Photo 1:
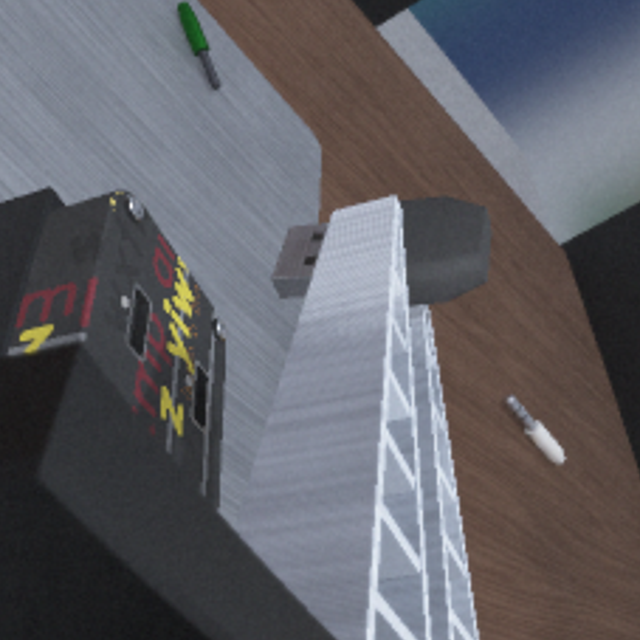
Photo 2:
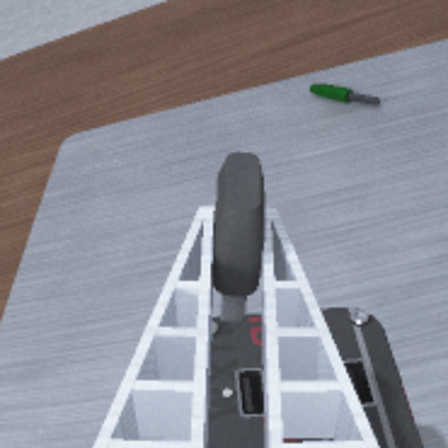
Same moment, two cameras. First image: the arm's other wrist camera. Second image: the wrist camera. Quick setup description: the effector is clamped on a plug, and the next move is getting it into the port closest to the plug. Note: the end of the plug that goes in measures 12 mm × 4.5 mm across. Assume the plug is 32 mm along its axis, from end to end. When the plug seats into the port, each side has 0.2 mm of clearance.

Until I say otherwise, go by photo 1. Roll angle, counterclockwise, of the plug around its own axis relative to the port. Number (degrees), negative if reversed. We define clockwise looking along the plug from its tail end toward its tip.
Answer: -5

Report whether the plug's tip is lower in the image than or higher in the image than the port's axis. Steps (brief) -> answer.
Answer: Tip at (284, 261), port at (139, 322)
Gap along the axis ≈ 28.1 mm
Pushed straight in, it lands at (128, 303)
Its miss has a component of 20.5 px up in the image
Scale that way ≈ 6.01 px/mm
Offset = 20.5 / 6.01 = 3.4 mm
Answer: Higher

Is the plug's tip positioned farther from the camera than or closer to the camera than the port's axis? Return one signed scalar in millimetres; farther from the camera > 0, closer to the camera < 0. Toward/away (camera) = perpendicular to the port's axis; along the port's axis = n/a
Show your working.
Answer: Photo 1: tip at (284, 261), port at (139, 322)
Photo 2: tip at (232, 295), port at (252, 392)
Let g be the gap along the axis, d the offset away from photo 1's camera, and s the offset downward in photo 1
s ≈ -3.4 mm
In photo 1 it looks 24.2 mm out along the axis: 0.9 g + 0.44 d + 0.01 s = 24.2
In photo 2 it looks -4.0 mm across the axis (right is positive): 0.61 d + 0.79 s = -4.0
Solving: g = 28.0 mm, d = -2.2 mm
Answer: -2.2

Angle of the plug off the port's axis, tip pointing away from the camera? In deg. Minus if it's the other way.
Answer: +7
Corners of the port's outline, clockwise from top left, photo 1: (136, 285), (150, 303), (142, 359), (127, 341)
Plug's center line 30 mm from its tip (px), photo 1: (474, 245)
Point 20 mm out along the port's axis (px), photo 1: (247, 294)
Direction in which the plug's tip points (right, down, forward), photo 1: [-0.95, 0.13, 0.28]
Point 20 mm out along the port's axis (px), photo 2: (253, 327)
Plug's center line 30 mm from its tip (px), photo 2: (242, 187)
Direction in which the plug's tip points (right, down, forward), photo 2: [-0.05, 0.75, 0.66]
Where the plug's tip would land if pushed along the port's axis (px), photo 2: (233, 390)
